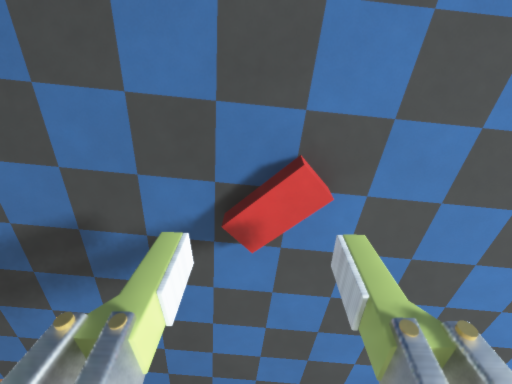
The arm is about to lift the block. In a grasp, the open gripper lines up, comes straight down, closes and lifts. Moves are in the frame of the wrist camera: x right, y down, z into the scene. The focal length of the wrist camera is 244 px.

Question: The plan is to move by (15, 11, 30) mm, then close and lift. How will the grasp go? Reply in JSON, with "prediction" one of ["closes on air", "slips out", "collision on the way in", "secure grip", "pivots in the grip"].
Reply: {"prediction": "closes on air"}

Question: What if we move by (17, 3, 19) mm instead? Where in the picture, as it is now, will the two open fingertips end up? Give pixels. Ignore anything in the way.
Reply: (233, 245) and (355, 246)

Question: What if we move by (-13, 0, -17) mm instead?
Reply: (145, 258) and (313, 261)

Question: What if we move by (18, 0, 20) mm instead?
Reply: (236, 239) and (356, 241)

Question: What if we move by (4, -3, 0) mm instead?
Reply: (200, 240) and (342, 243)

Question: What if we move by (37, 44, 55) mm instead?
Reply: (268, 295) and (363, 297)

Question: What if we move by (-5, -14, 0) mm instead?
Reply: (179, 217) and (321, 219)

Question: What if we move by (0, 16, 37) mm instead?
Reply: (207, 259) and (313, 261)
